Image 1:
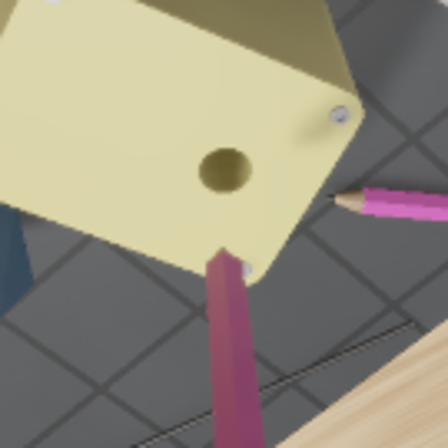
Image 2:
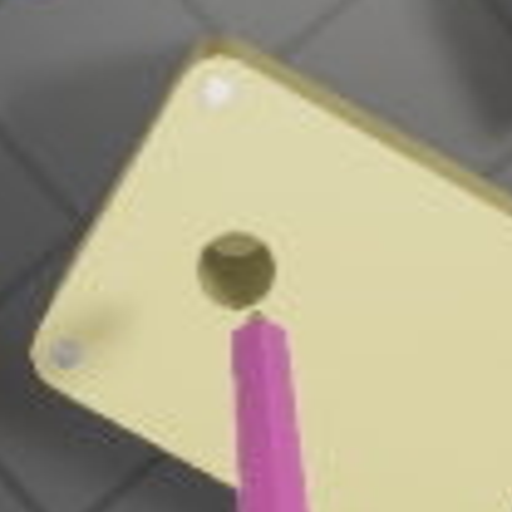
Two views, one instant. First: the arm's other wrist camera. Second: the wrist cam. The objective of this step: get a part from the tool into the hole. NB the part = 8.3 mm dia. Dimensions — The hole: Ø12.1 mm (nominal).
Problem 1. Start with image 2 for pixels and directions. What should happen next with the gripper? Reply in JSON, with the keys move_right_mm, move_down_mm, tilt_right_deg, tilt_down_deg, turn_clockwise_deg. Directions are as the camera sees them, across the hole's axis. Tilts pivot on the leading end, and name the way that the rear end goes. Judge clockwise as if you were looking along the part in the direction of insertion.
{"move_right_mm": -2.6, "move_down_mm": 0.1, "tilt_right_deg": -1, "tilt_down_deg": -12, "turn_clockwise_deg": 0}
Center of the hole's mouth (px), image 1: (225, 171)
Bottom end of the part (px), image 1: (222, 248)
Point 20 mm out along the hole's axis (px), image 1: (232, 222)
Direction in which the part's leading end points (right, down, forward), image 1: [-0.06, -0.28, 0.96]
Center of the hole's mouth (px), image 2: (236, 271)
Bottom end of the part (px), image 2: (256, 312)
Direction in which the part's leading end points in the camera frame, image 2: [-0.06, -0.28, 0.96]
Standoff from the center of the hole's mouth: 28.9 mm
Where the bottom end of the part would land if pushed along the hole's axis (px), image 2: (253, 270)
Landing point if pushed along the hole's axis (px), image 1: (213, 172)
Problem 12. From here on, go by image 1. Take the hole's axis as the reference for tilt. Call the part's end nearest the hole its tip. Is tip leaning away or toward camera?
away
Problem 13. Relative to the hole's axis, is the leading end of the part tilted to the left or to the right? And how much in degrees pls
1° right
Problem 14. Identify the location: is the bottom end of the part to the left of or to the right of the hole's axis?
Left
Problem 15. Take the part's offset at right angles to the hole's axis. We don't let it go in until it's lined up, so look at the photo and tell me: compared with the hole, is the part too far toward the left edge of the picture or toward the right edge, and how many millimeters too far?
Toward the left edge, 2.6 mm
